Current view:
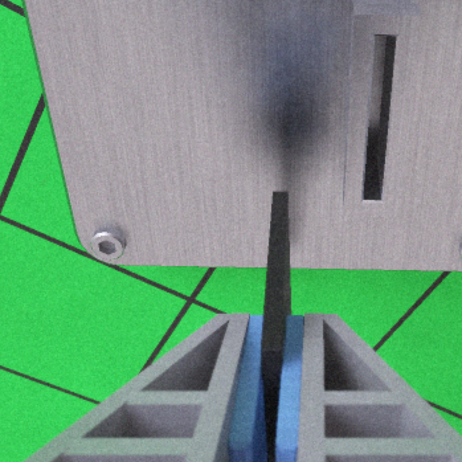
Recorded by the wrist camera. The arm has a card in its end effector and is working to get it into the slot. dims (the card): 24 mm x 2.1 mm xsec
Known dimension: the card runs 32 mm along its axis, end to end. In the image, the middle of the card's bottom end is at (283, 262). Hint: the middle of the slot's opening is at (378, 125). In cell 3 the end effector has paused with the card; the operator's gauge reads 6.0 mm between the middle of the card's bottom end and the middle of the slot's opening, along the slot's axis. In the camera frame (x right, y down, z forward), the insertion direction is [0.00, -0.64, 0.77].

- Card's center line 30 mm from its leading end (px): (275, 415)
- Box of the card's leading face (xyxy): [272, 190, 292, 325]
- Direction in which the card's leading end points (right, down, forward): [-0.01, -0.60, 0.80]
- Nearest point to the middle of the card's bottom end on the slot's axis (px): (381, 147)
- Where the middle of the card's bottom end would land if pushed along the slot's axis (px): (284, 237)
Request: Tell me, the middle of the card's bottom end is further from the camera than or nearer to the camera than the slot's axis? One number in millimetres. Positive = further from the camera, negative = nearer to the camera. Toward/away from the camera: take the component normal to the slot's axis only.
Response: 18.6
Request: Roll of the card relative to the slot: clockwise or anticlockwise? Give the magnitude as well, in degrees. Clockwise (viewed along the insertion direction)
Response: Anticlockwise, 1.3 deg
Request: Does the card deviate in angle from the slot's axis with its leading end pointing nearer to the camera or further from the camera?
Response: Further
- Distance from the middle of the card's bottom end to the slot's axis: 23.2 mm
